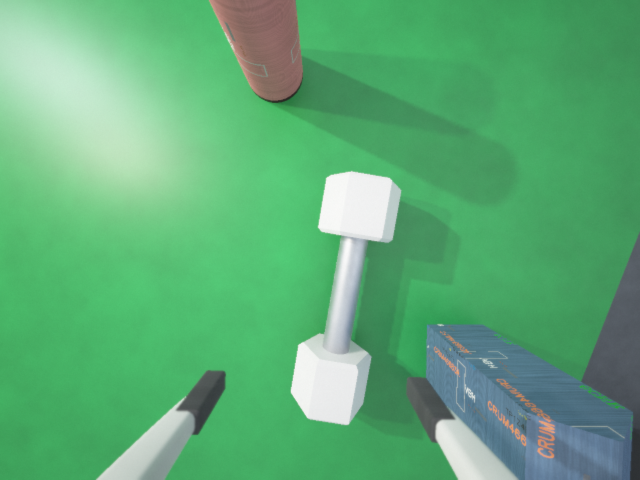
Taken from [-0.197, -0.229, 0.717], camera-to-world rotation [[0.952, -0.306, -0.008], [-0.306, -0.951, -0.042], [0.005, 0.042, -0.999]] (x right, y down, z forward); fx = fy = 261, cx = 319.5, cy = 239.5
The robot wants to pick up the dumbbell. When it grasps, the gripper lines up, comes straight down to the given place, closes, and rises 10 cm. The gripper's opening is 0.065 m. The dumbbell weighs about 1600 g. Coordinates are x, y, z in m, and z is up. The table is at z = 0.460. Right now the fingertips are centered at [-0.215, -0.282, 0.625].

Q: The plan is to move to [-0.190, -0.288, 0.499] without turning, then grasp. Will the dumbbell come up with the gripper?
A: No

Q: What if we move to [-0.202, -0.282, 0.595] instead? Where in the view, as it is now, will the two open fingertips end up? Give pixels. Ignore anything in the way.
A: [274, 335] and [411, 339]

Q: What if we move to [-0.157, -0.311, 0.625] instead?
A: [403, 406] and [580, 412]

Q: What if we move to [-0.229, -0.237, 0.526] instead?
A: [236, 250] and [325, 254]

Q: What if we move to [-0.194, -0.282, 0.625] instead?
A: [282, 362] and [462, 368]
